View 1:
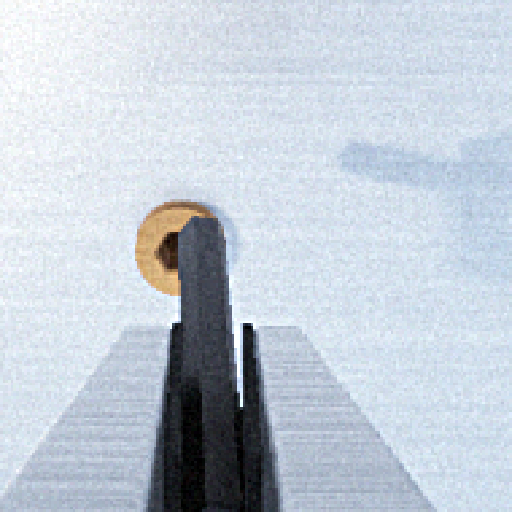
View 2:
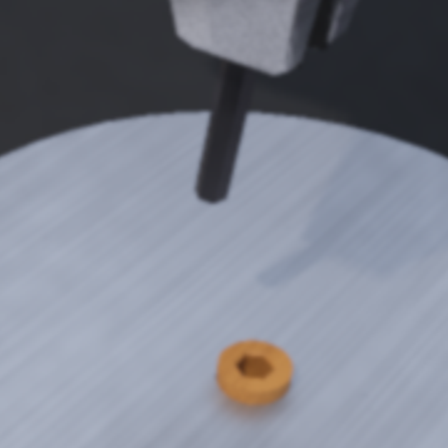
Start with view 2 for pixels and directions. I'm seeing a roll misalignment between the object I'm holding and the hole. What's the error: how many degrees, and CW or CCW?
12.2° CW
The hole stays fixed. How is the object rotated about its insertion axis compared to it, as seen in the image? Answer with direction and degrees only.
clockwise 12.2 degrees
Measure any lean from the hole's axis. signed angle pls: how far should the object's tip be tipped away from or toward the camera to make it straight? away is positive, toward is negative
-1.6°
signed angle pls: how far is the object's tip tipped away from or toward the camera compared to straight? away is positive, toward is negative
+1.6°
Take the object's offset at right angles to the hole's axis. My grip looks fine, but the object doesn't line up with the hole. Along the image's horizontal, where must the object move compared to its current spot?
To the right of it.
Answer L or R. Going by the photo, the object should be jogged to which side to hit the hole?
R
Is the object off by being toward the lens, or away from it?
Away from the lens, 8.1 mm.
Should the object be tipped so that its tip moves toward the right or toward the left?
Its tip should move toward the right.
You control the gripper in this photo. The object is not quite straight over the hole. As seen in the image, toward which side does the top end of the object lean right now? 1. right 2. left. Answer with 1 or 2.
1
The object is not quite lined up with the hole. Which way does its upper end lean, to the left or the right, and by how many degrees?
To the right, 6.9°
